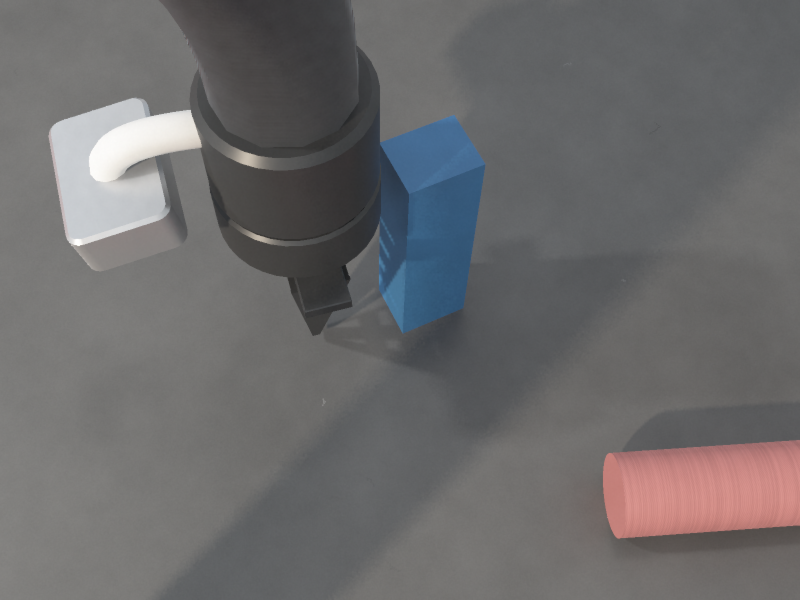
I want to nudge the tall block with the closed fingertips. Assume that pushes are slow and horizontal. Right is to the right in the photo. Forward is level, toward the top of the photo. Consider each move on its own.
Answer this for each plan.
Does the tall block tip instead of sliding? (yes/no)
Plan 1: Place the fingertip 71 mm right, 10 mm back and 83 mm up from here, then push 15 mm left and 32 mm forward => yes
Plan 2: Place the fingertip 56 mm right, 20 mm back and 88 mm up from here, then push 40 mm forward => yes
